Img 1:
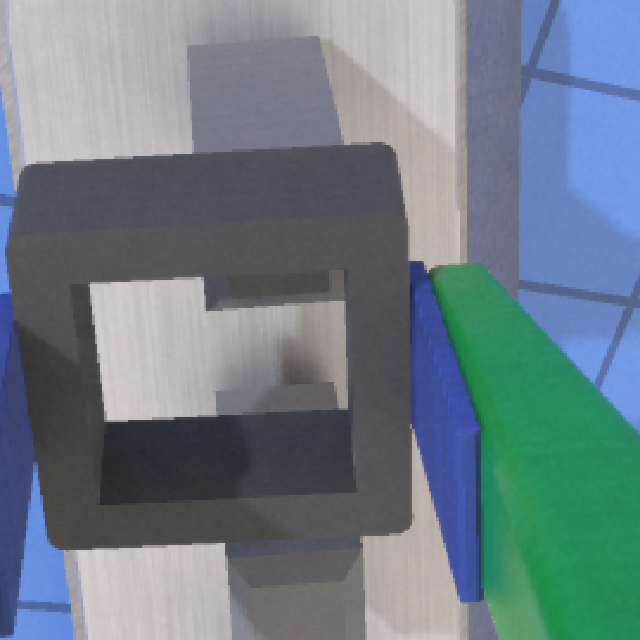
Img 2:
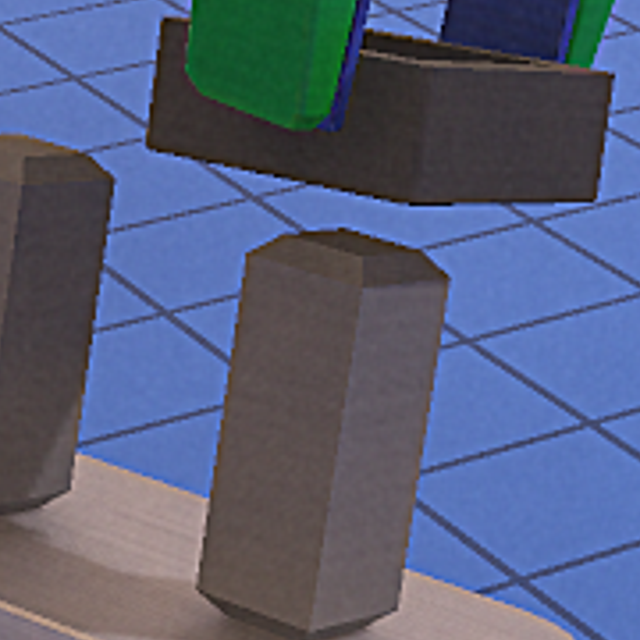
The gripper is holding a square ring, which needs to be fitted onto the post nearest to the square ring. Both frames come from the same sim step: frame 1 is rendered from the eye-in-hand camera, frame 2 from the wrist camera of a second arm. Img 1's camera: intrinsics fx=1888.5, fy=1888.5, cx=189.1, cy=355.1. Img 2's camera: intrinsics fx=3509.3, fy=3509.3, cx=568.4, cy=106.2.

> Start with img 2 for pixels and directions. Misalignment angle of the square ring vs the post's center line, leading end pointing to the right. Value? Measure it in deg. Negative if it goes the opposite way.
1.0
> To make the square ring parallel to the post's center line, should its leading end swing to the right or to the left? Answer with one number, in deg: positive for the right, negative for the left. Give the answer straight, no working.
-1.0
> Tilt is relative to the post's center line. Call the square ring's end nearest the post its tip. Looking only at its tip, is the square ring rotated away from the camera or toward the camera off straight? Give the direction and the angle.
Toward the camera, 3.9°
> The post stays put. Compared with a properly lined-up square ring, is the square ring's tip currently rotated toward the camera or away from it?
The tip is rotated 3.9° toward the camera.
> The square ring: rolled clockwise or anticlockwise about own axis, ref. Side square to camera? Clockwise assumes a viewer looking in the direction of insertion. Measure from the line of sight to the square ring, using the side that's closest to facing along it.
Clockwise
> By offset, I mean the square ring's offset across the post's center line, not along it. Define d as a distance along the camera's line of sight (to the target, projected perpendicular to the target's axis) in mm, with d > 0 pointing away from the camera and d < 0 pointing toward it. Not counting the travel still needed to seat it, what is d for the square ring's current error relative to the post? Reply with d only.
5.6
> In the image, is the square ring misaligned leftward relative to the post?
No
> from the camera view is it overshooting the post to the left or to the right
to the right
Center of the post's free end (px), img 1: (277, 250)
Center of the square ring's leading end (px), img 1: (218, 312)
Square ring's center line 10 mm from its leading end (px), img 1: (218, 383)
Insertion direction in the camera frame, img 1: [-0.02, -0.50, 0.87]
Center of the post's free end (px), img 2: (352, 242)
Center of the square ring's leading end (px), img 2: (373, 176)
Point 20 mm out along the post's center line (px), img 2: (389, 5)
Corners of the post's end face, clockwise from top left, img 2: (283, 233), (343, 227), (421, 250), (361, 256)
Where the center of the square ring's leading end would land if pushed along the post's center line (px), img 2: (364, 231)
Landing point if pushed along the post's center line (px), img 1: (216, 283)
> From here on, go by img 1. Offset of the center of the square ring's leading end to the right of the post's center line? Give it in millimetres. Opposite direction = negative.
-5.1
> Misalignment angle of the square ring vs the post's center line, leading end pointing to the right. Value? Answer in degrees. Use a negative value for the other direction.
2.6
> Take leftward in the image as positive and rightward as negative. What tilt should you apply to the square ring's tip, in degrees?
2.6°
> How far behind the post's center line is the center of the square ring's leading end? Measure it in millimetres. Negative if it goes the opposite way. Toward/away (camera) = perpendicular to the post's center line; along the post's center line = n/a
2.4
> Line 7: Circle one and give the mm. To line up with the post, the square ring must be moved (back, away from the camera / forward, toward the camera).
Forward, toward the camera, 2.4 mm
